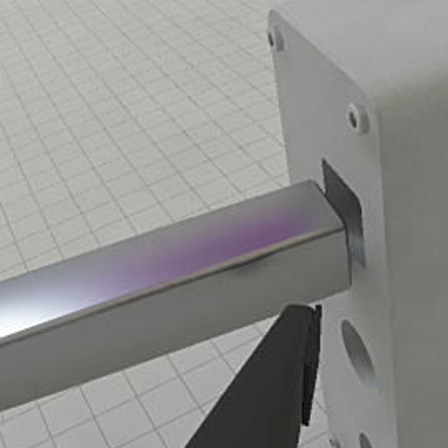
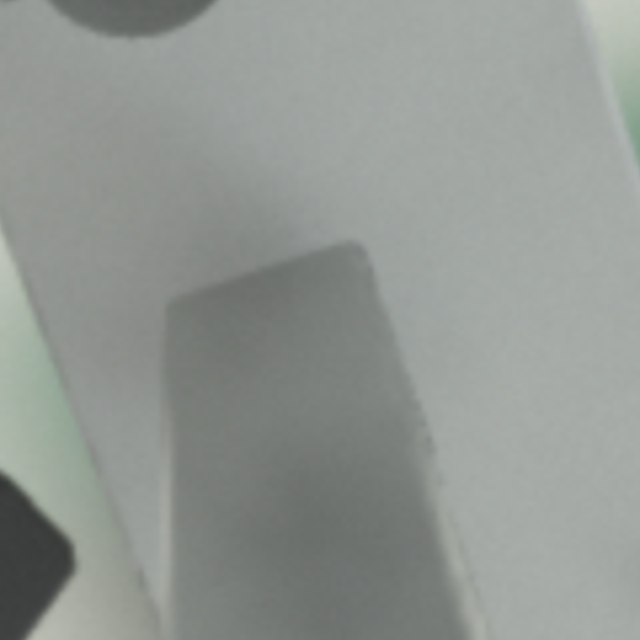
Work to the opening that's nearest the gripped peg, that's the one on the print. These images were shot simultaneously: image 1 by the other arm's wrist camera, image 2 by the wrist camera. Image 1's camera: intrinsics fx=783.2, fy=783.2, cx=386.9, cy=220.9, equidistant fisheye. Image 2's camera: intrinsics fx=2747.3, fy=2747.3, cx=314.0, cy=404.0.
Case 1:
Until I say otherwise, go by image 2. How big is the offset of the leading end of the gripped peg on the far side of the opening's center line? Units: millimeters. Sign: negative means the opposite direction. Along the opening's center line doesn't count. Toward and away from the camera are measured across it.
-3.3
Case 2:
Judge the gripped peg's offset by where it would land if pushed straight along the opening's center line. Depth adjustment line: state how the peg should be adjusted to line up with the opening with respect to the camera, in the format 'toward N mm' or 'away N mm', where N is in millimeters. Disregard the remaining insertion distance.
away 3.3 mm
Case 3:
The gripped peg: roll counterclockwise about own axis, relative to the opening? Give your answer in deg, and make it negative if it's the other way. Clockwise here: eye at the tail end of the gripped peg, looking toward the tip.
-1
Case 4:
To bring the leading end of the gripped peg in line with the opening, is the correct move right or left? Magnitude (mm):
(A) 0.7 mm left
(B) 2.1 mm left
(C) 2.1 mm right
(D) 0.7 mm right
D
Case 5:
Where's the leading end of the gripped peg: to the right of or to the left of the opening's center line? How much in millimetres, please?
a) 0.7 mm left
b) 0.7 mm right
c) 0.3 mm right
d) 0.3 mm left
a
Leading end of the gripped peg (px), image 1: x=333, y=232
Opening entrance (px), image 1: x=343, y=213
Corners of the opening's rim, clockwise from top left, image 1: x=320, y=154, x=360, y=200, x=366, y=272, x=328, y=224
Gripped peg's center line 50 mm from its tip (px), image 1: x=39, y=333
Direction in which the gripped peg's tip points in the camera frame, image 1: [0.90, -0.31, 0.32]
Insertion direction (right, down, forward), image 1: [0.88, -0.33, 0.35]
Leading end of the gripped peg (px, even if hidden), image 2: x=293, y=365
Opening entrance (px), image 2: x=306, y=402
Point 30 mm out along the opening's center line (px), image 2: x=314, y=545
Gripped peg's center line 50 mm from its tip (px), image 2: x=336, y=618
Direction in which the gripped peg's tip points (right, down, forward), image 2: [-0.05, -0.27, 0.96]
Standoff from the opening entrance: 2.0 mm
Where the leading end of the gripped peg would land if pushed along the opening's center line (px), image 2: x=292, y=357
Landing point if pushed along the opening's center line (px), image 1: x=344, y=228
